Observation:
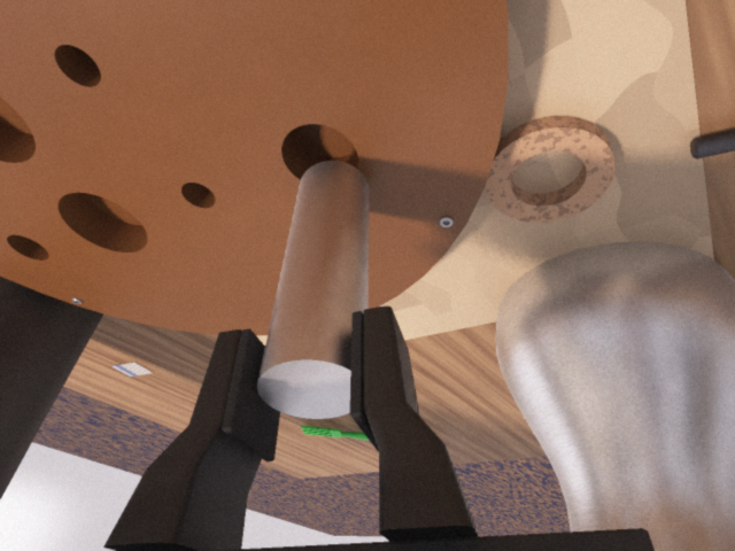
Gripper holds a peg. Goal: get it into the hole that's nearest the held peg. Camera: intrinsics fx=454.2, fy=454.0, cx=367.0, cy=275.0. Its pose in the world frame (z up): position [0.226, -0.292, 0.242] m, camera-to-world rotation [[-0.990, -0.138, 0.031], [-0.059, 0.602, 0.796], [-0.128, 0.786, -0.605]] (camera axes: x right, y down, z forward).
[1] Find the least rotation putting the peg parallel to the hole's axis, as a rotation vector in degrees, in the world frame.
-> [-9, 6, 0]
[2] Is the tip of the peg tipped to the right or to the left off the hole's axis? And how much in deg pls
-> 4 degrees left
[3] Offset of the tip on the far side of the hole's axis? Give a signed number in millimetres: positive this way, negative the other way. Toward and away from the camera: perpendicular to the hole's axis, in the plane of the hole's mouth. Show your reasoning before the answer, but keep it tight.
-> Tip at x=334, y=191, hole at x=320, y=158
Gap along the axis ≈ 6.6 mm
Pushed straight in, it lands at x=337, y=179
Its miss has a component of 14.8 px further from the camera
Scale that way ≈ 2.23 px/mm
Offset = 14.8 / 2.23 = 6.6 mm
=> 6.6
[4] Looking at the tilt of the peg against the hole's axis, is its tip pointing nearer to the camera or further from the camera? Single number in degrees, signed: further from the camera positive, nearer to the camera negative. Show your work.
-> Tip at x=334, y=191
50 mm back along its center line: x=322, y=298
If it were straight, that would be at x=303, y=313
The difference has a component of 16.7 px nearer to the camera
At about 1.98 px/mm, that's 16.7 / 1.98 = 8.4 mm
Its rear end leans asin(8.4 / 50) = 10° that way, so its tip points further from the camera
=> 10
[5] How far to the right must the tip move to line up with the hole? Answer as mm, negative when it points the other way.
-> -7.7
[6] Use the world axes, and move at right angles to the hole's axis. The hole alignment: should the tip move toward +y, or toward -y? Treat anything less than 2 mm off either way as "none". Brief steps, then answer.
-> Move to the right ≈ -7.7 mm, along [-0.98, 0.22, 0.00]
Move further from the camera ≈ -6.6 mm, along [0.22, 0.98, 0.00]
y: -7.7 × 0.22 + -6.6 × 0.98 = -8.2 mm
=> -y
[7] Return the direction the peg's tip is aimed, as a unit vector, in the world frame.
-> [0.11, 0.15, -0.98]
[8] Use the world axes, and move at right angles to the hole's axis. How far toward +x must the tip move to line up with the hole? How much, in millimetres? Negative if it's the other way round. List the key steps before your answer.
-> Move to the right ≈ -7.7 mm, along [-0.98, 0.22, 0.00]
Move further from the camera ≈ -6.6 mm, along [0.22, 0.98, 0.00]
x: -7.7 × -0.98 + -6.6 × 0.22 = 6.1 mm
=> 6.1
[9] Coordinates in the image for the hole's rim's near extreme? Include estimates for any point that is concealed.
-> x=328, y=126
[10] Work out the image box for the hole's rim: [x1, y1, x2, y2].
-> [281, 124, 358, 188]
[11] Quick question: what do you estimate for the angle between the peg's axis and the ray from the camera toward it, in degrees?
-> 34
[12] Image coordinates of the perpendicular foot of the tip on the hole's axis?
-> x=316, y=170
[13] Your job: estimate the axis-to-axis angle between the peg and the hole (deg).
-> 11
